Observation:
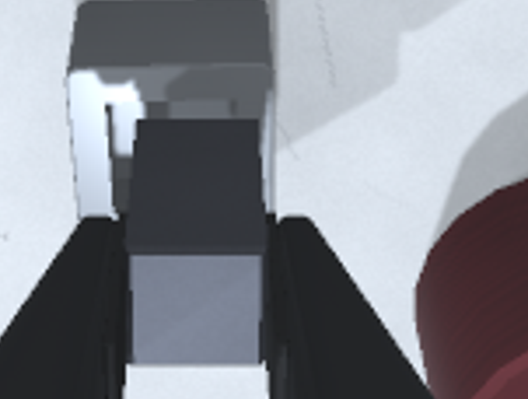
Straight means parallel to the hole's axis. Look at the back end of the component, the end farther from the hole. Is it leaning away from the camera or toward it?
Toward it
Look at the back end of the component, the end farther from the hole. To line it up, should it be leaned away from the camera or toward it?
Away
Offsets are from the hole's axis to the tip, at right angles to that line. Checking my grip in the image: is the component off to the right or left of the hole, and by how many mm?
Right, 3.6 mm
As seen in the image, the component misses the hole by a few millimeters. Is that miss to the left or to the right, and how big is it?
To the right, 3.6 mm
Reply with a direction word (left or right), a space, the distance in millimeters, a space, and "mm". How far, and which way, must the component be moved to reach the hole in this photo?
left 3.6 mm
